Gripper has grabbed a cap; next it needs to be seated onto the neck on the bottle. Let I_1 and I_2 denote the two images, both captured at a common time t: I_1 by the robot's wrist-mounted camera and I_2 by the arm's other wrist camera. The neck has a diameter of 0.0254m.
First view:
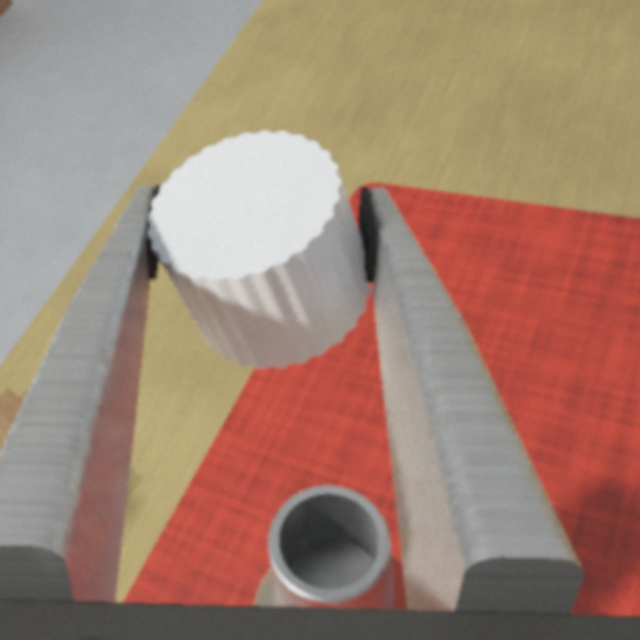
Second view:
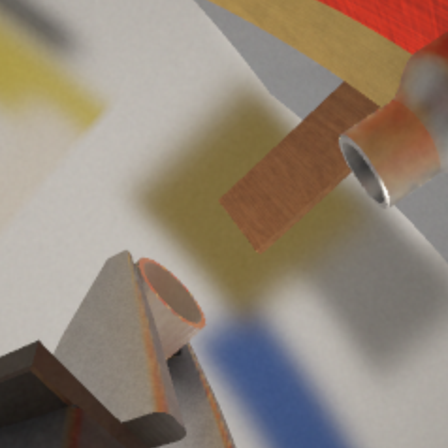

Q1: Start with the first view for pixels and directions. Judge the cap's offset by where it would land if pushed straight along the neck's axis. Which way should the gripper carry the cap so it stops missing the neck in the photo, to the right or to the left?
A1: It should carry it to the right.
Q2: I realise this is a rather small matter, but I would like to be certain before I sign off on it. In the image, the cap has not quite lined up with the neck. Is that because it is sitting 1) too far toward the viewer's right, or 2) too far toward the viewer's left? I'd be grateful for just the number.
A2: 2
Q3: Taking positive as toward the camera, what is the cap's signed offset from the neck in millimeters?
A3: -5.7 mm
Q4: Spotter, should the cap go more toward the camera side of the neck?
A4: Yes
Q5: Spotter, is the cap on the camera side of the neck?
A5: No
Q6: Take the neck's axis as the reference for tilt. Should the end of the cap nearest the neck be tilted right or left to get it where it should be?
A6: left
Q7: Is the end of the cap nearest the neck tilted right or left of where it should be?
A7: right
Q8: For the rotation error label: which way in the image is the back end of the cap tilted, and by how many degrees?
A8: Left, 10°
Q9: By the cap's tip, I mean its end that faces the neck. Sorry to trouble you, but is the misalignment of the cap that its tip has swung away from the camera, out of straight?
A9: Yes
